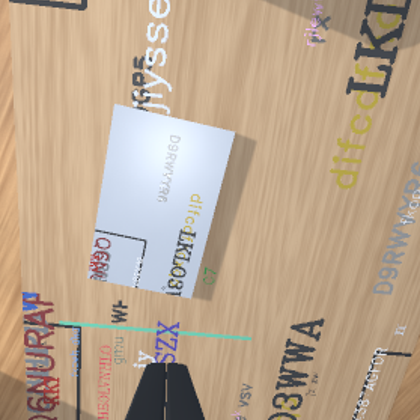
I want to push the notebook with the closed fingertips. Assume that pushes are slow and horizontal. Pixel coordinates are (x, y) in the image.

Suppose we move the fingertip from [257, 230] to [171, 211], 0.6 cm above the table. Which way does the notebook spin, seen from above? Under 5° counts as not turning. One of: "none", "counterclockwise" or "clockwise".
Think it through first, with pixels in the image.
In the image, it goes mostly left.
The center of mass is at [156, 208].
The push's line passes through the center of mass.
Pushing left, through the center of mass, slides it with almost no turn.
Answer: none
